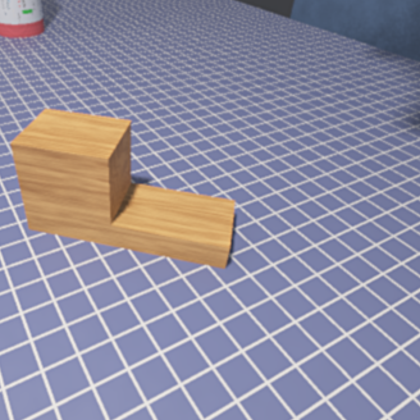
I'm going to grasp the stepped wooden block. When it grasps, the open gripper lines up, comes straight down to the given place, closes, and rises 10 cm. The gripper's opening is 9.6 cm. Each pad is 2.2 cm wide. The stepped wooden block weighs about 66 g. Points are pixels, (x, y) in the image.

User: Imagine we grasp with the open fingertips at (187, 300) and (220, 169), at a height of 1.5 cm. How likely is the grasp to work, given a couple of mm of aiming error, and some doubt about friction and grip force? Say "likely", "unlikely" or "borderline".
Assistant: borderline
